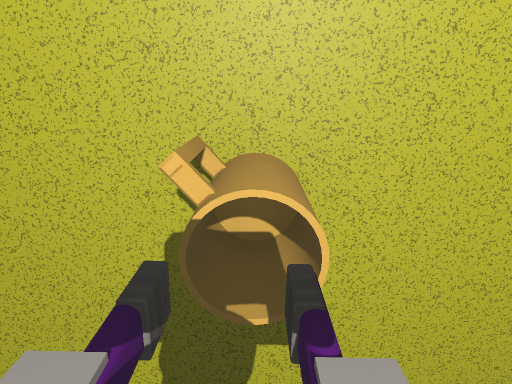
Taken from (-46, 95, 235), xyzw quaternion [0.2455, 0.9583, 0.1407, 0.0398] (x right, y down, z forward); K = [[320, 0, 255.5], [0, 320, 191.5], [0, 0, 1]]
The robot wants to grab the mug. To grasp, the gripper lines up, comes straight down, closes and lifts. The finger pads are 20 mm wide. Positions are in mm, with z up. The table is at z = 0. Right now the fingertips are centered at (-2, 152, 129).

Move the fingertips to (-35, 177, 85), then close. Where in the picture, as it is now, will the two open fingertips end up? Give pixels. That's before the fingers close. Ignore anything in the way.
(272, 248) and (357, 250)

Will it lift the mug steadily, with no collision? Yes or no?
Yes

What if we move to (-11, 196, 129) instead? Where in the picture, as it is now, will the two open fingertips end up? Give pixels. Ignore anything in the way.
(247, 361) and (354, 363)

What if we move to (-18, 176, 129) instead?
(237, 317) and (349, 319)
